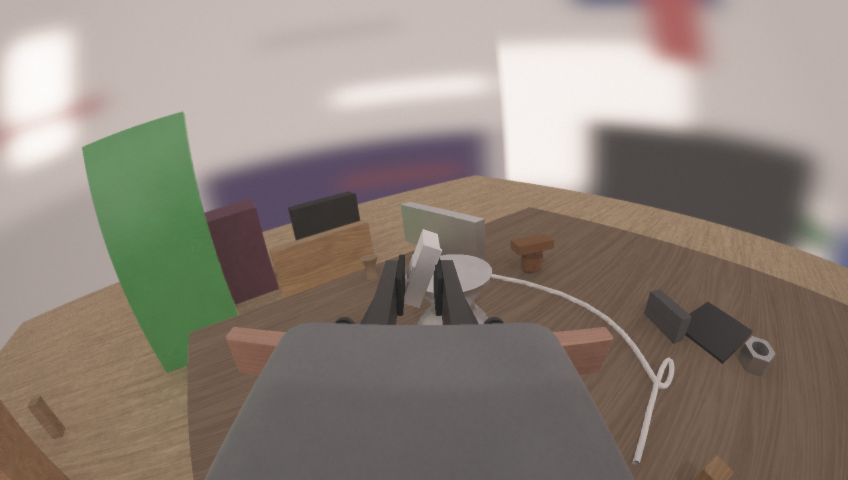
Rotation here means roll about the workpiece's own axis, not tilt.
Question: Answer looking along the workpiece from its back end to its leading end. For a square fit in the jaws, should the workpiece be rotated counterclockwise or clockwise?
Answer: counterclockwise

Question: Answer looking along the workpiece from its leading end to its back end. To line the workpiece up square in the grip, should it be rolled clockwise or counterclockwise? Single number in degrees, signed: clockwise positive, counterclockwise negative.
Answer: 19

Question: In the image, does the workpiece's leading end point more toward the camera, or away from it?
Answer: away

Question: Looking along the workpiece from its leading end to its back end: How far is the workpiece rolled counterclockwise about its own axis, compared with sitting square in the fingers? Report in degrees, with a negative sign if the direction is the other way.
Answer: 19

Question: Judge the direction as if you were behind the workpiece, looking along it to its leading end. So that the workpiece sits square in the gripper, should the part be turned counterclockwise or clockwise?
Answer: counterclockwise
